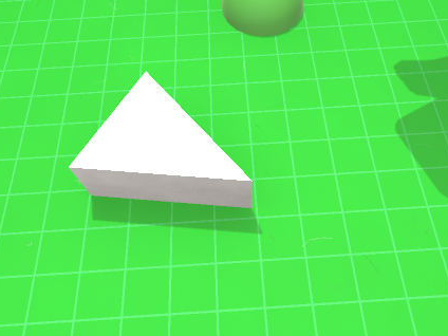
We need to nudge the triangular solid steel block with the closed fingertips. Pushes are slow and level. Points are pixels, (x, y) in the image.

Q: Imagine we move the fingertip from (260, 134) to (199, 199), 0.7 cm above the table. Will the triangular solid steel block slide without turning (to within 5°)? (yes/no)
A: no
